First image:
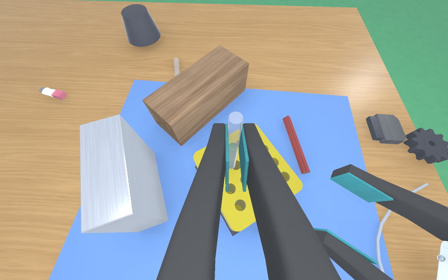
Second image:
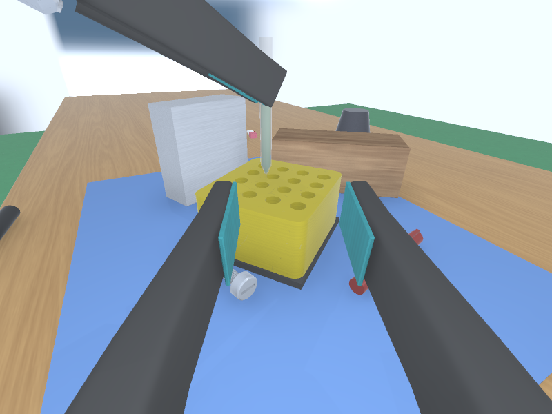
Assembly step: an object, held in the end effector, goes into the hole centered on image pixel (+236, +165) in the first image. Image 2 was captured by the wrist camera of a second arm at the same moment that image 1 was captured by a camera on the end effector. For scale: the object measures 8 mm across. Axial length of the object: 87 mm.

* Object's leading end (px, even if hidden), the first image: (230, 167)
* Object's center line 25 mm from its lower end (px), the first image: (231, 158)
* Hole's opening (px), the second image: (273, 176)
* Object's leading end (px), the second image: (266, 173)
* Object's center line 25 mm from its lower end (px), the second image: (266, 140)
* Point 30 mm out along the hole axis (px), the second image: (273, 135)
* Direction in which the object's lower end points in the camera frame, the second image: [-0.01, 0.88, 0.48]
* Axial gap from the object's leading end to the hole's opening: 1 mm
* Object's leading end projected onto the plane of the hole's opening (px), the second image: (266, 174)
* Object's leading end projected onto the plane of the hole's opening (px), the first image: (230, 167)

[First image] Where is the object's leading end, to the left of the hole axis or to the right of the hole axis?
Left

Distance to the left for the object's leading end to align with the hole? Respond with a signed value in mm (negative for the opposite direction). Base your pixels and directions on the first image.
-5

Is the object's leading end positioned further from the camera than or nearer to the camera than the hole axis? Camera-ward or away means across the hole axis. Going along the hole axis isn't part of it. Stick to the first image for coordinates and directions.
Nearer

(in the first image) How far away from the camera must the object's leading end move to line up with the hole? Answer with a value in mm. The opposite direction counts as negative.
+4
